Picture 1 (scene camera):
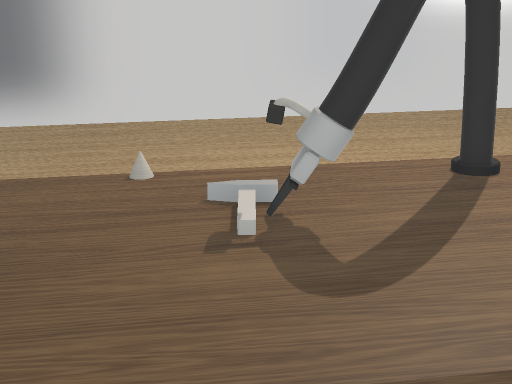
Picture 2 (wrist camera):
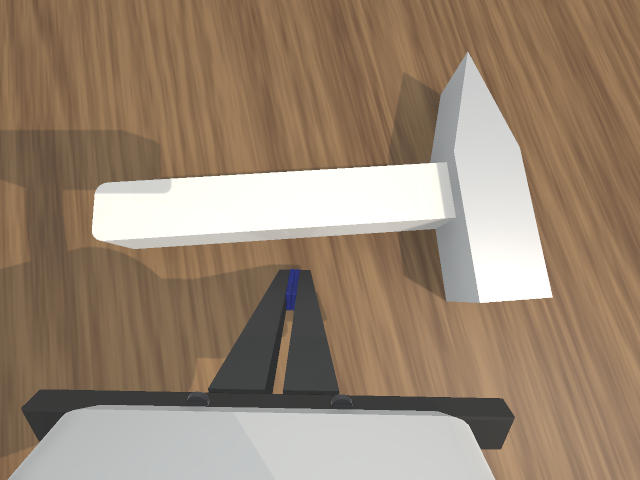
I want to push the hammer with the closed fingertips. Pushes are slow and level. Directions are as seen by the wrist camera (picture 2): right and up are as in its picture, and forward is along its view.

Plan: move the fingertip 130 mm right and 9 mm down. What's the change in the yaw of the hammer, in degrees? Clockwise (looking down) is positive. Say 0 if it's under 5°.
-39
